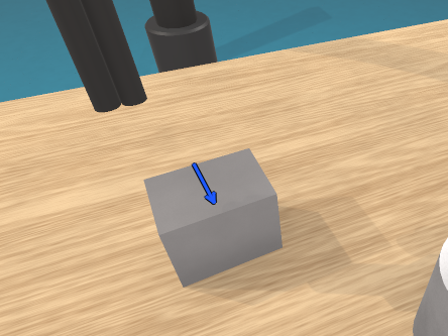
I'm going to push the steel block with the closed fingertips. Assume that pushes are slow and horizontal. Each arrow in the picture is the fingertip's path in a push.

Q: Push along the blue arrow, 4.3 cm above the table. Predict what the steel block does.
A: It slides along with almost no turn.
